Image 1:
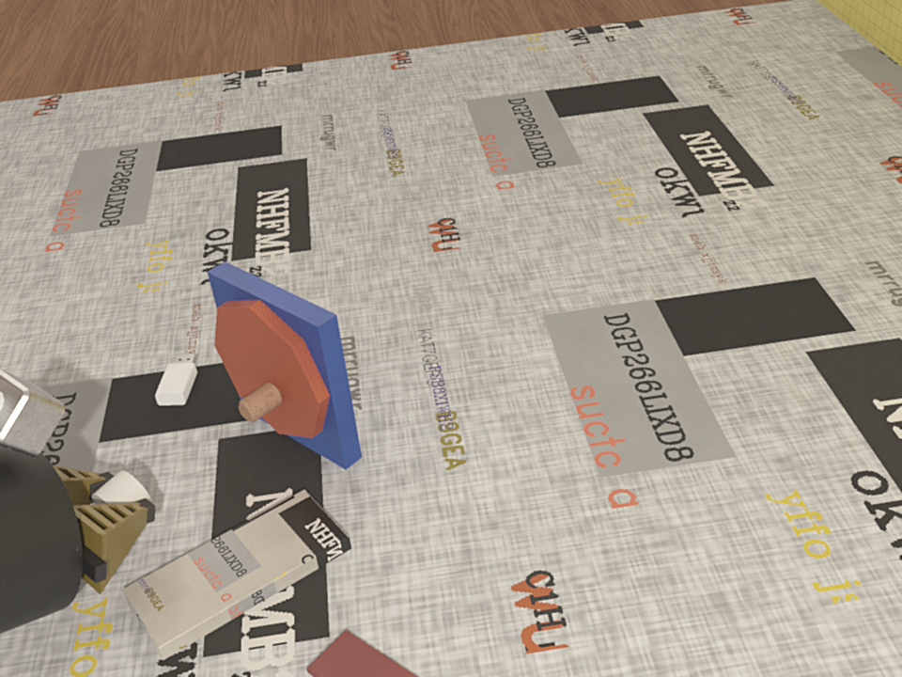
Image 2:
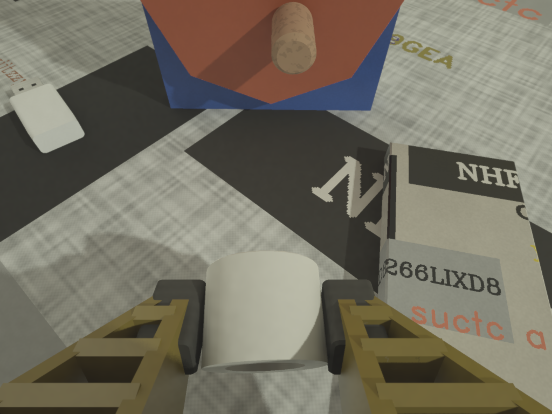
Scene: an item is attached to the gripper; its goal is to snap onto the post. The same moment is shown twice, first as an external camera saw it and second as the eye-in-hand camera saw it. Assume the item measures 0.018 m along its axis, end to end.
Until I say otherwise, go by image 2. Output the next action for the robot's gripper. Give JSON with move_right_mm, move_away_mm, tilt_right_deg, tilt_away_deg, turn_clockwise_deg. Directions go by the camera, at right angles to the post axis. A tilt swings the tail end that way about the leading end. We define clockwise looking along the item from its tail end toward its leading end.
{"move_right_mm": 8.3, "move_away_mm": -6.8, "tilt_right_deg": -2, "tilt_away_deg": -6, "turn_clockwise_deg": 0}
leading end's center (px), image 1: (136, 487)
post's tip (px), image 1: (245, 412)
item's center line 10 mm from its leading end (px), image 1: (120, 500)
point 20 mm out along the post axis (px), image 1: (215, 433)
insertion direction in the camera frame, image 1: [0.66, -0.49, 0.57]
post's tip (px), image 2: (294, 57)
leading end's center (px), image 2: (262, 271)
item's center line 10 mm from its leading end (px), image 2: (264, 320)
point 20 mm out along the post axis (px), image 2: (296, 99)
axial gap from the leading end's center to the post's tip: 67 mm
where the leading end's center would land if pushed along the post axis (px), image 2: (267, 77)
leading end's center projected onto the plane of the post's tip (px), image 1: (238, 417)
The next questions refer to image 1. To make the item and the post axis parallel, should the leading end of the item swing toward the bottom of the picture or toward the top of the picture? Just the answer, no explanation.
down
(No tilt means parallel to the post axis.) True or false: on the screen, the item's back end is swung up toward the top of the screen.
False
